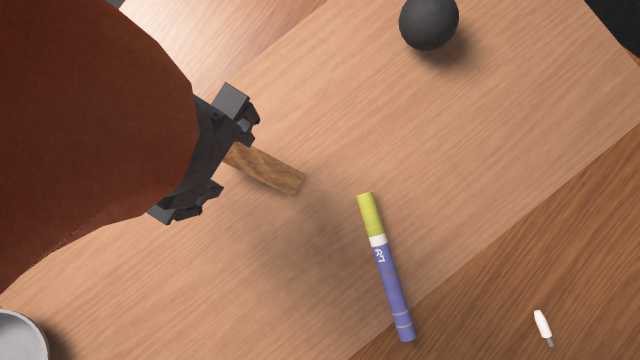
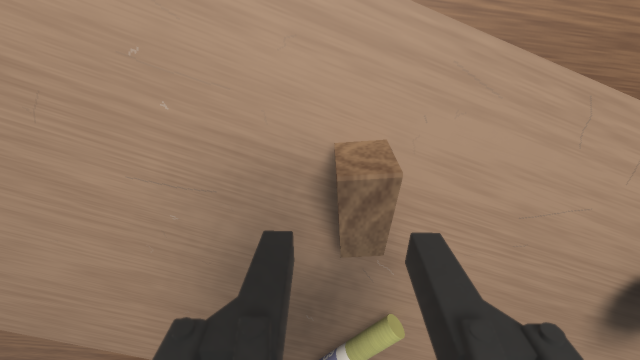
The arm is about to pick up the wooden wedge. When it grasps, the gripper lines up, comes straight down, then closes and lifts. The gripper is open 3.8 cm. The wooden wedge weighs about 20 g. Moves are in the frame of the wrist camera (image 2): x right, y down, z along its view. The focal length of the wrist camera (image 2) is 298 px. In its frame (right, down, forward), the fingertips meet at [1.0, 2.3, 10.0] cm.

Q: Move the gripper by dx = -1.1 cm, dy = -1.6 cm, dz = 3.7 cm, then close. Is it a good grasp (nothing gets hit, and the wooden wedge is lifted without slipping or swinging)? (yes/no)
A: no

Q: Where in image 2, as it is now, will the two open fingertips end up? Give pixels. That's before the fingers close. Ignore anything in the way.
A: [277, 194] and [360, 195]

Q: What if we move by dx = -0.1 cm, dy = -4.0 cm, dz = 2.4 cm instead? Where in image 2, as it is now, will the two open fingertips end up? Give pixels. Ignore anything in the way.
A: [297, 138] and [389, 139]

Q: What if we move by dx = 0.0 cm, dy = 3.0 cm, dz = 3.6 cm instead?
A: [300, 296] and [384, 297]
